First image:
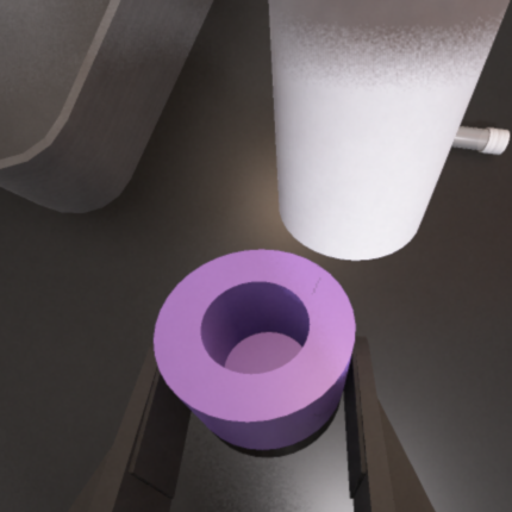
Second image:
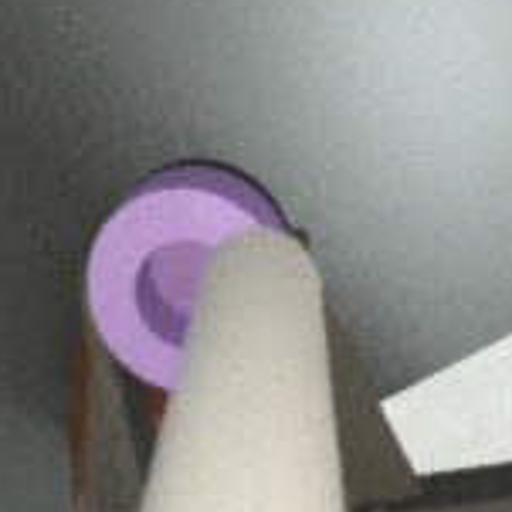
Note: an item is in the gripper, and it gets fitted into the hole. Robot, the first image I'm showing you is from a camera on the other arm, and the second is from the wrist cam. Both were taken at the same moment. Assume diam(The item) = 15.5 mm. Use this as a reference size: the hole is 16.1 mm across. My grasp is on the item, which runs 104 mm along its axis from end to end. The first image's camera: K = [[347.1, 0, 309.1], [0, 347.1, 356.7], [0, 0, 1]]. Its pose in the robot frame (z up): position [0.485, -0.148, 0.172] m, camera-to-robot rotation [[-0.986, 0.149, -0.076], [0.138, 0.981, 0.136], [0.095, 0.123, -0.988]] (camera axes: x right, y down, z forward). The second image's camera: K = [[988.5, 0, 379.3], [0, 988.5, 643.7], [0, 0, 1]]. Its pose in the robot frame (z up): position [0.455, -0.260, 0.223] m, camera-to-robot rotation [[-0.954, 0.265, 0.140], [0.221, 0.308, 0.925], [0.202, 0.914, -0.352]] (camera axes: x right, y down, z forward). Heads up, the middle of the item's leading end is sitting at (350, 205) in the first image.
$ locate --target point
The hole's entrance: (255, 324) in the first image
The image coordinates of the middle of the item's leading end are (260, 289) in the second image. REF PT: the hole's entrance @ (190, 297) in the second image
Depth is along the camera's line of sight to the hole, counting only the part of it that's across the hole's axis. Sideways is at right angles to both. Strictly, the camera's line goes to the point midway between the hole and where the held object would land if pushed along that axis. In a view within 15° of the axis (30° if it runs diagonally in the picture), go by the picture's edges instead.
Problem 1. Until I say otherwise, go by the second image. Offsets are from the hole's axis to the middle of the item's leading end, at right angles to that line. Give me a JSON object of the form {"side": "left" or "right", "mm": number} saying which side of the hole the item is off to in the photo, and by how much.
{"side": "right", "mm": 8.8}

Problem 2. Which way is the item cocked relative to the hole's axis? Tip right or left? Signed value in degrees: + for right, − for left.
-2

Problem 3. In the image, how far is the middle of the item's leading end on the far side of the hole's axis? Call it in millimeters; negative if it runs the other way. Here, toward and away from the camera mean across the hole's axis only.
-9.8

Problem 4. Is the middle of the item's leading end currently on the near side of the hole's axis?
yes

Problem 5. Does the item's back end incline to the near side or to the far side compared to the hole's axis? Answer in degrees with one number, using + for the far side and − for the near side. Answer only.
-1
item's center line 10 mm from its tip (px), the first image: (366, 104)
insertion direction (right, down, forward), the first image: [0.00, 0.45, 0.89]
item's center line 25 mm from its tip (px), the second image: (255, 355)
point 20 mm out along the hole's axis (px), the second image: (172, 342)
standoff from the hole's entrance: 17.4 mm
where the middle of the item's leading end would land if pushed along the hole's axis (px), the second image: (267, 255)
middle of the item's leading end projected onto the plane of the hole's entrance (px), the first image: (338, 301)

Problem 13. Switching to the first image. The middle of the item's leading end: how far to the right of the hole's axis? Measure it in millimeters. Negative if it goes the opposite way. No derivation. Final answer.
+12.7
